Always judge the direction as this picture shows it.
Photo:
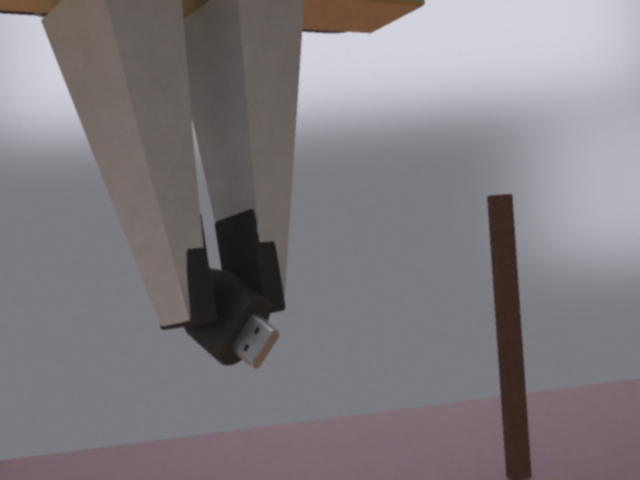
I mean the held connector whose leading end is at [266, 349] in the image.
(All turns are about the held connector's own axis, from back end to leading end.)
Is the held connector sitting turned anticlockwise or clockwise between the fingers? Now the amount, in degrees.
Clockwise, 29°

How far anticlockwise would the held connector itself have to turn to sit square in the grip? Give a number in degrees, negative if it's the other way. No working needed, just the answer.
29
